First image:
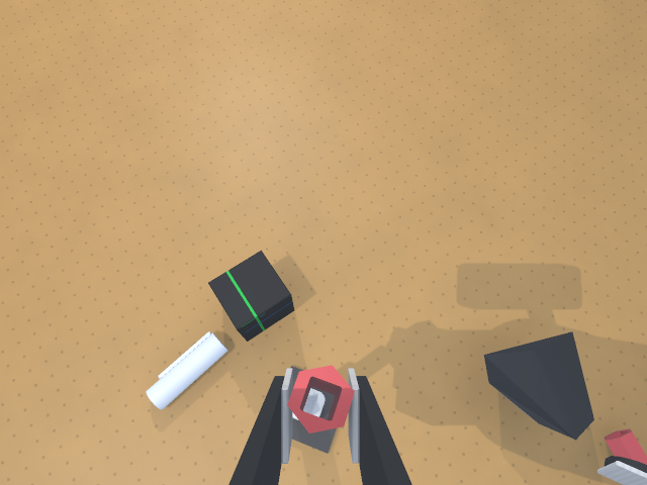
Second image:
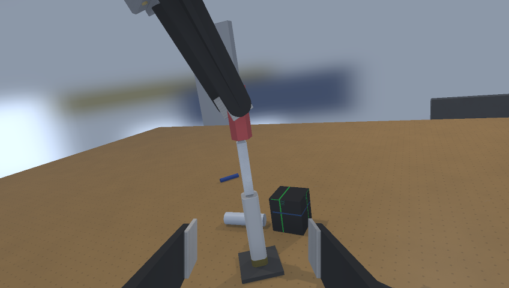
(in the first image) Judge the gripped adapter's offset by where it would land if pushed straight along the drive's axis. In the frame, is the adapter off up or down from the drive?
down
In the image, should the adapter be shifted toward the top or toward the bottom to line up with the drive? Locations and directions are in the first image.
Toward the top
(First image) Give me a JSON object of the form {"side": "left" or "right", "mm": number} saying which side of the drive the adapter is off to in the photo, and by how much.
{"side": "right", "mm": 6.3}
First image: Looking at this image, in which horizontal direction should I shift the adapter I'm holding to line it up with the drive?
To the left.
